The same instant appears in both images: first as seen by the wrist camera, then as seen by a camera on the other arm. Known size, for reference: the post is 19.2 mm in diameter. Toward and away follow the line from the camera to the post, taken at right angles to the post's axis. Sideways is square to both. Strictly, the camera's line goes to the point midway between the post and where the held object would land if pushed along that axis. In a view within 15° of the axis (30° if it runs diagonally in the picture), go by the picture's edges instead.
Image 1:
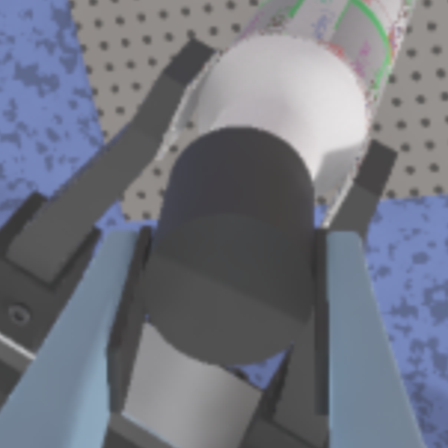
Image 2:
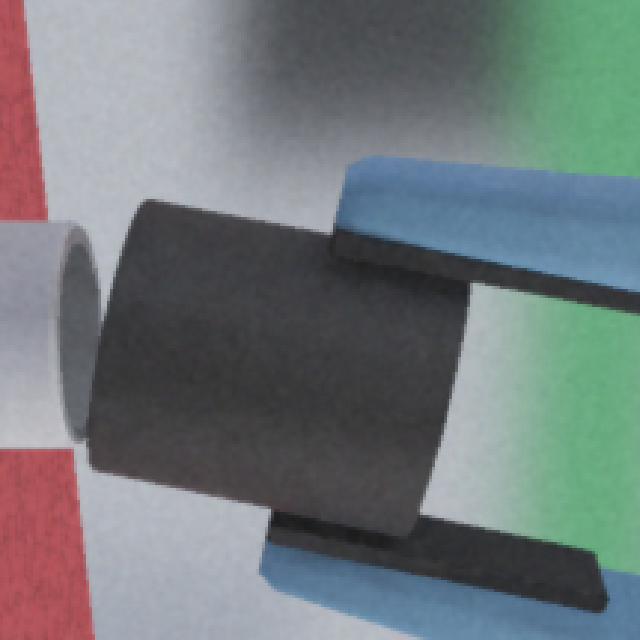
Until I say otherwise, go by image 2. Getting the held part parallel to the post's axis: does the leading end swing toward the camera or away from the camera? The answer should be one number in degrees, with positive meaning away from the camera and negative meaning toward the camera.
4
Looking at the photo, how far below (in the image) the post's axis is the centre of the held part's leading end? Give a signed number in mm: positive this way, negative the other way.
0
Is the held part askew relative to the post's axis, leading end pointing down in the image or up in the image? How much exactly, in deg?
11 degrees up
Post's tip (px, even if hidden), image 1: (245,183)
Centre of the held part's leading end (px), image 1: (240,192)
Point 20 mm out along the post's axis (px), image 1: (209,250)
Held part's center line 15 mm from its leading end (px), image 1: (234,243)
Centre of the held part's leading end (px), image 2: (119,337)
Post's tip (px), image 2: (80,336)
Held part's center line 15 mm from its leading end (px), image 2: (293,372)
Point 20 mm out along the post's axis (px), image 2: (316,336)
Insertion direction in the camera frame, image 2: [-0.98, -0.03, 0.20]
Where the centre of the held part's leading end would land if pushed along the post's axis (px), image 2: (80,337)
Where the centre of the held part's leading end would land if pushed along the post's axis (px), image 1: (246,182)
